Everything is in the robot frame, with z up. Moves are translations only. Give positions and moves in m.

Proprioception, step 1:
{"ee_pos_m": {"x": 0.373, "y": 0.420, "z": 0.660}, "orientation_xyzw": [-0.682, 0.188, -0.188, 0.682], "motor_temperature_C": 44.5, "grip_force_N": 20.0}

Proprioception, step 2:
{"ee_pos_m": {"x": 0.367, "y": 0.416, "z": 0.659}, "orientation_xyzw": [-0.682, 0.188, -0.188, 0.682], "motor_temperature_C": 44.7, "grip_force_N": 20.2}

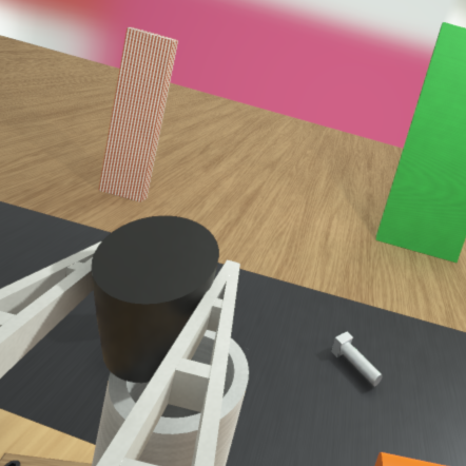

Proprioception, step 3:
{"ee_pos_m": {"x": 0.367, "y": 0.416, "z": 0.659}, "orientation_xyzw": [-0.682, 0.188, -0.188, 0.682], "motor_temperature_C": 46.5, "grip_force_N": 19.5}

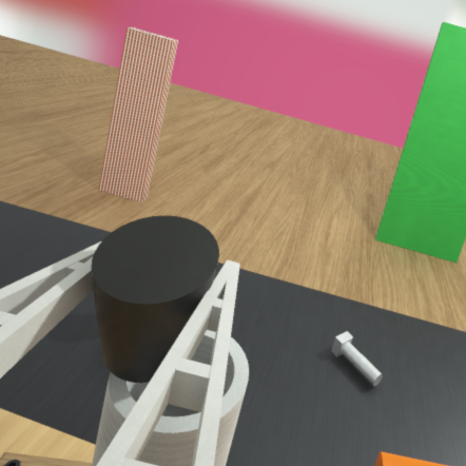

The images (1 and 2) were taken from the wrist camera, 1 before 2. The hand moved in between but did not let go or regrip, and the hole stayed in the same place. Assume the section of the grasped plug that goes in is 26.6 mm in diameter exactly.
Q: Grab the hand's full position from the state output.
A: {"x": 0.367, "y": 0.416, "z": 0.659}
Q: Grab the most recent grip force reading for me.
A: 19.5 N
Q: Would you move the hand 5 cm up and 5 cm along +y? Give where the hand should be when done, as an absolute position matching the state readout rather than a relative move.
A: {"x": 0.367, "y": 0.466, "z": 0.709}
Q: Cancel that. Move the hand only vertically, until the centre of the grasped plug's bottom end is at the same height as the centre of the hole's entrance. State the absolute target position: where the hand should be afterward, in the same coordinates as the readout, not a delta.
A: {"x": 0.367, "y": 0.416, "z": 0.655}
